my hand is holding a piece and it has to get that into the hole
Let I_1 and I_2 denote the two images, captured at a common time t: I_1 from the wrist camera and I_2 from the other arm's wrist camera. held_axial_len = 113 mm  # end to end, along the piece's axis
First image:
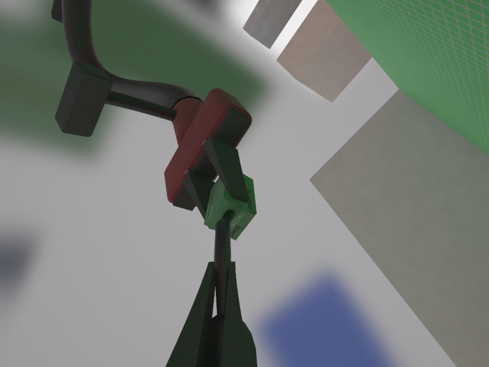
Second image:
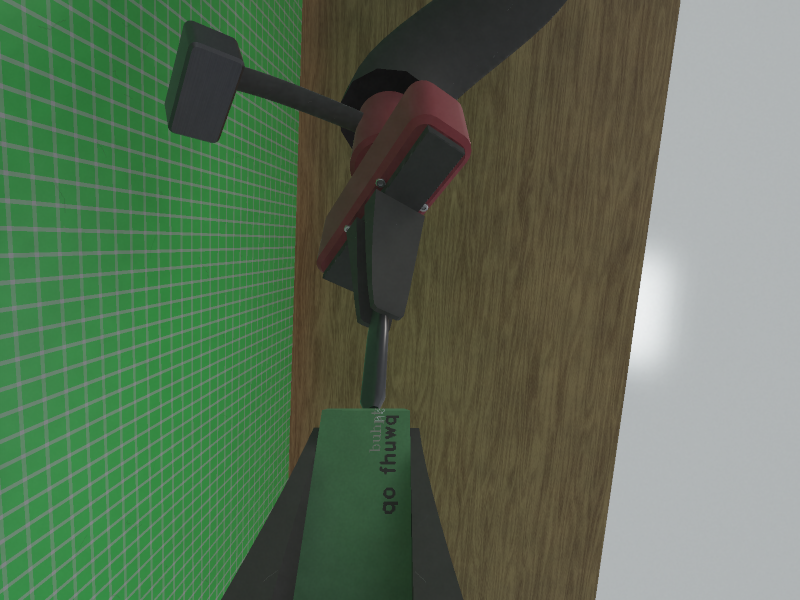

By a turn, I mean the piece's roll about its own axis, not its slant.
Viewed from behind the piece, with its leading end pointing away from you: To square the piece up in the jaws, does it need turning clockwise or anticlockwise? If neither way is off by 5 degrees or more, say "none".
clockwise

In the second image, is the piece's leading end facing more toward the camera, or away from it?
toward

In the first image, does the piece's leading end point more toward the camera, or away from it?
away

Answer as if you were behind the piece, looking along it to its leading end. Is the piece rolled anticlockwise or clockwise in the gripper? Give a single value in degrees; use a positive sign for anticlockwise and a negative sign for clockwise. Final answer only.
13

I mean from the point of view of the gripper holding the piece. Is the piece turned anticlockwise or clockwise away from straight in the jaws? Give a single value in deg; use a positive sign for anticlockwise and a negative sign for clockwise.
13

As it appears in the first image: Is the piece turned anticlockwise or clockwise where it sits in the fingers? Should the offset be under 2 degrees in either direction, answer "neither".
anticlockwise
